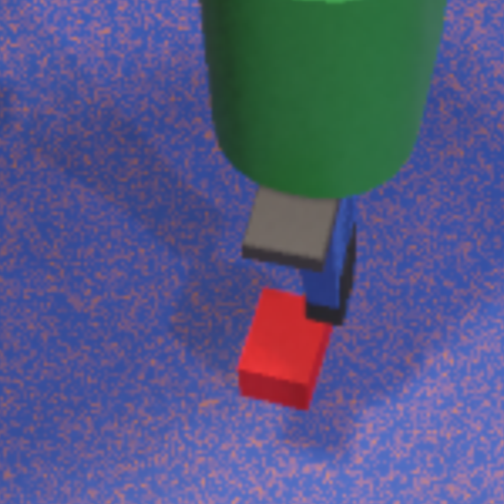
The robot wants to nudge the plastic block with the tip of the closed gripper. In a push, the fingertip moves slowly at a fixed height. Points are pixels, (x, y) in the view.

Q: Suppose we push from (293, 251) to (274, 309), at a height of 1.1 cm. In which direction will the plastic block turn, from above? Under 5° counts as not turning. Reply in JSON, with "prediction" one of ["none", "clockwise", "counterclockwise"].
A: {"prediction": "counterclockwise"}

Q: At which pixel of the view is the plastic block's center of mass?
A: (285, 349)

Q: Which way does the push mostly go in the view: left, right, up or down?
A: down
